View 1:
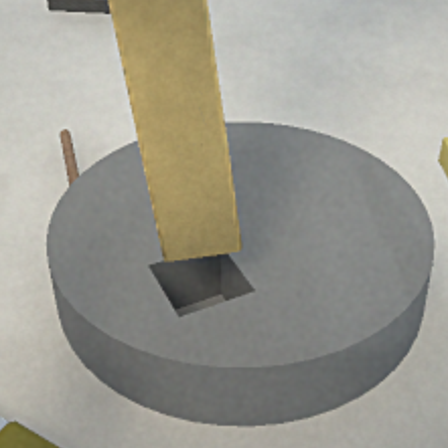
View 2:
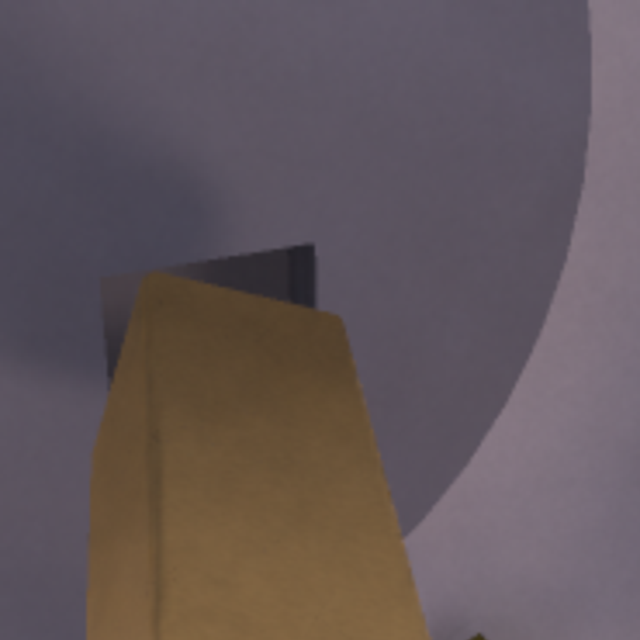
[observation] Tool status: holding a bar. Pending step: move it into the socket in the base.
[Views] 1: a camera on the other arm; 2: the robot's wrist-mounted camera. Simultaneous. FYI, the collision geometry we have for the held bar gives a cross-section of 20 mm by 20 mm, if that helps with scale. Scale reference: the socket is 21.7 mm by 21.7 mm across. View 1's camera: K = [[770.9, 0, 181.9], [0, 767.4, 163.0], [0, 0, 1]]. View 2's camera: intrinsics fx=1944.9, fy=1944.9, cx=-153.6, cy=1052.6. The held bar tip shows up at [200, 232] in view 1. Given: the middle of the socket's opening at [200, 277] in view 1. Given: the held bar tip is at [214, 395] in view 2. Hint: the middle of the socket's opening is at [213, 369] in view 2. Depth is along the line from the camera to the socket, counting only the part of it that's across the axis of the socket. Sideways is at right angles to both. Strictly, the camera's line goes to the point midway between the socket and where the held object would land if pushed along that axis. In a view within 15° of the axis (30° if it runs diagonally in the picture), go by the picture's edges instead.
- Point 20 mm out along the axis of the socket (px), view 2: [237, 422]
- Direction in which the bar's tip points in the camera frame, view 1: [0.15, 0.84, 0.52]

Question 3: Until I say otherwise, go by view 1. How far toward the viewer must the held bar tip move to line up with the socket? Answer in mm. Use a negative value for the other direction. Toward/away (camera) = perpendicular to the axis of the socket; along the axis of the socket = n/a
1.8

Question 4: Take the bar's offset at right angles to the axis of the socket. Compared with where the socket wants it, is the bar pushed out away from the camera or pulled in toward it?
Pushed out
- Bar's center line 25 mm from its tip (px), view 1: [186, 150]

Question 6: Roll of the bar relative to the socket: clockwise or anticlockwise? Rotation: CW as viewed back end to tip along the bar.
Clockwise
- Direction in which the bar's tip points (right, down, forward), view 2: [0.11, -0.62, 0.78]

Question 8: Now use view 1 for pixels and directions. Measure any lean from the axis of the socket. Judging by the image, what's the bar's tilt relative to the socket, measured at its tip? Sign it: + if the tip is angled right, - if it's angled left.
6°

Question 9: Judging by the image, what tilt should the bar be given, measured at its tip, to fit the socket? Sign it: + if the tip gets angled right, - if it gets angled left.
-6°
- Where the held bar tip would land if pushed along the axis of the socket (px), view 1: [202, 273]
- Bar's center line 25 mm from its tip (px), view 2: [225, 496]

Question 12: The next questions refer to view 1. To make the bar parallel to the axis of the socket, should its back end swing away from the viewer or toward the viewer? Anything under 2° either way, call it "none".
Toward

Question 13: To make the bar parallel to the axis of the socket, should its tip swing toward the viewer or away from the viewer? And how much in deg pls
3° away
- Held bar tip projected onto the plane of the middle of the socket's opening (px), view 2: [198, 358]
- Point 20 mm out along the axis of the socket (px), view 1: [197, 219]
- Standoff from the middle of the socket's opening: 14.2 mm
